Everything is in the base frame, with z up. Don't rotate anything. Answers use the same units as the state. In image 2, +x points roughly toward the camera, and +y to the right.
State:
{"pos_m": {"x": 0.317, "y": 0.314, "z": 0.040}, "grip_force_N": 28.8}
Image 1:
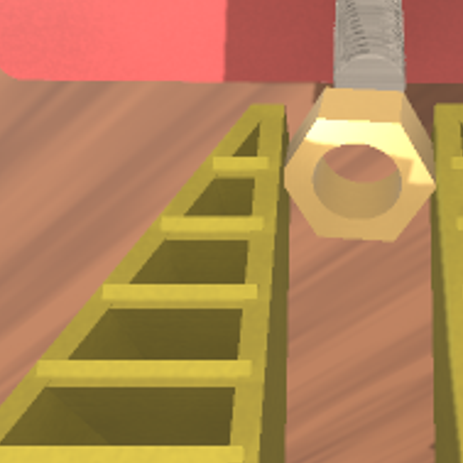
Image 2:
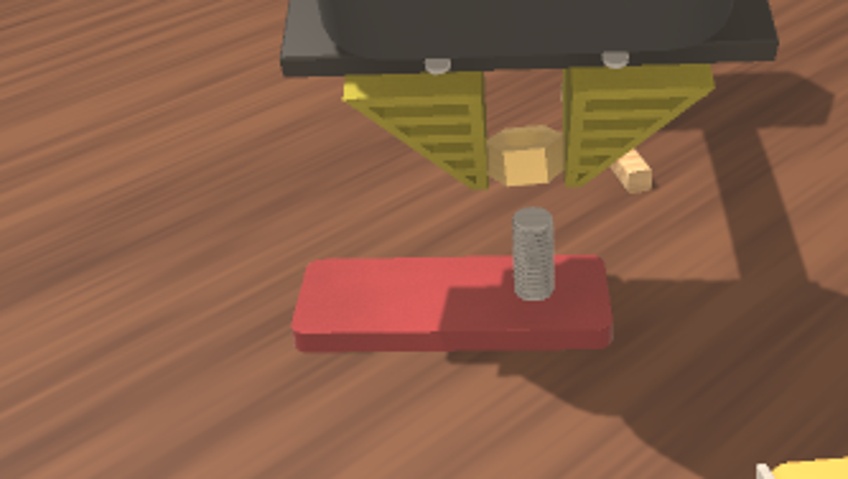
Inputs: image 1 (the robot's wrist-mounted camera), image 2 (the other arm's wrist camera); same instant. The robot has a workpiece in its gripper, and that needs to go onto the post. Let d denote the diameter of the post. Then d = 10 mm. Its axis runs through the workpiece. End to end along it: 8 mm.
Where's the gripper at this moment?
{"x": 0.317, "y": 0.314, "z": 0.040}
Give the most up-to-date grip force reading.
28.8 N
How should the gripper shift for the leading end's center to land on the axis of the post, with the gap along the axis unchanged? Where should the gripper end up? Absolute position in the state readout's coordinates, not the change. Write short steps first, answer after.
Now at {"x": 0.317, "y": 0.314, "z": 0.040}
Move by {"x": 0.000, "y": 0.001, "z": 0.000}
x: 0.317 + 0.000 = 0.317
y: 0.314 + 0.001 = 0.315
z: 0.040 + 0.000 = 0.040
So: {"x": 0.317, "y": 0.315, "z": 0.040}
